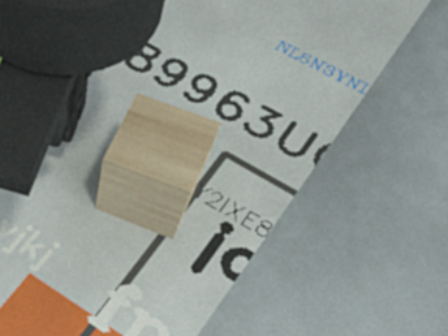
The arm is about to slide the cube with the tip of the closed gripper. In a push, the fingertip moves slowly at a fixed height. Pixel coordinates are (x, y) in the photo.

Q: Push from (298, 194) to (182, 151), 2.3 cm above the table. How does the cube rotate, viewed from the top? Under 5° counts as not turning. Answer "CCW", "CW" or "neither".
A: CCW
